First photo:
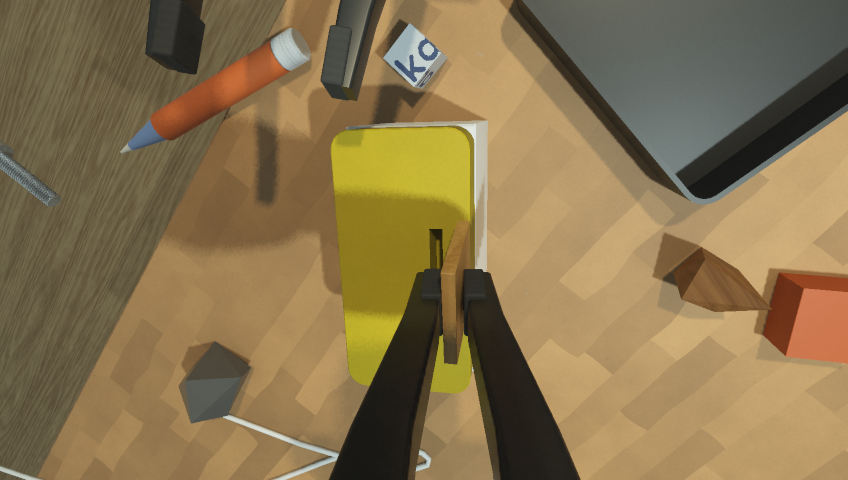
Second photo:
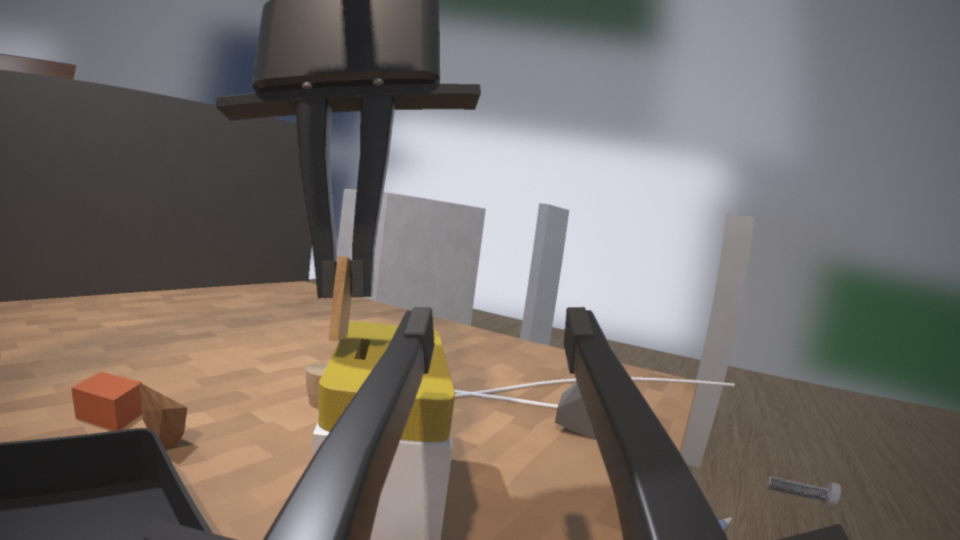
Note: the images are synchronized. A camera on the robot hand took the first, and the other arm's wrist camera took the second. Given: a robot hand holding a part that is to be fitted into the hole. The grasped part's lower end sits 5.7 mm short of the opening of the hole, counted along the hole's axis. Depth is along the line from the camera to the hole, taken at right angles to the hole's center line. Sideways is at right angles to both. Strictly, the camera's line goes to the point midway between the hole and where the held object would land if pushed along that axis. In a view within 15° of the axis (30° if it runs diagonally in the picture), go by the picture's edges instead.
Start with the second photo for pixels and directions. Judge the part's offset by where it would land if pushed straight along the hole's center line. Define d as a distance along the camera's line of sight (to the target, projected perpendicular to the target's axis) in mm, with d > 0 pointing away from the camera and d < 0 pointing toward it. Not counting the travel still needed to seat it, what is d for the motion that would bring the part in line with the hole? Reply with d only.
5.3
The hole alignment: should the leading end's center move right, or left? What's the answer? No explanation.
right
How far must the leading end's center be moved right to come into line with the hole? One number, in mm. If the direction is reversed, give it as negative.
12.2
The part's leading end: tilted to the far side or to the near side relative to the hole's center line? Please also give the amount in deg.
11 degrees to the near side
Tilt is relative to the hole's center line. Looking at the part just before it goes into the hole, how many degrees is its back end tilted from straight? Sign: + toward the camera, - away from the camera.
-11°
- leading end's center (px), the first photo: (464, 261)
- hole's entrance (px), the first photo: (436, 271)
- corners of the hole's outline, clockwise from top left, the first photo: (429, 228), (442, 229), (443, 312), (431, 312)
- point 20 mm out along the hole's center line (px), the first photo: (427, 290)
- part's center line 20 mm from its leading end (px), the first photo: (456, 290)
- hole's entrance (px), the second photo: (363, 348)
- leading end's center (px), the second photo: (338, 338)
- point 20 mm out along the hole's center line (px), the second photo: (366, 308)
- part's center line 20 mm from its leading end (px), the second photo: (343, 296)
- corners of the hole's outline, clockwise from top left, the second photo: (361, 338), (370, 339), (365, 360), (354, 358)
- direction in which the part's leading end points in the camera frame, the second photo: [-0.11, 0.99, -0.08]
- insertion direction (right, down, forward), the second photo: [-0.13, 0.98, 0.12]
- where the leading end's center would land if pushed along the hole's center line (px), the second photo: (337, 349)
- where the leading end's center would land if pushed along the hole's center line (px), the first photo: (465, 257)
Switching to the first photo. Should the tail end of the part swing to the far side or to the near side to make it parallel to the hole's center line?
near side
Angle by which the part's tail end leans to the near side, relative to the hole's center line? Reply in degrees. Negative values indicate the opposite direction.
-11
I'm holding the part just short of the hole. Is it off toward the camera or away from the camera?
It's off toward the camera.
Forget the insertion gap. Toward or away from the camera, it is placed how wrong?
Too much toward the camera
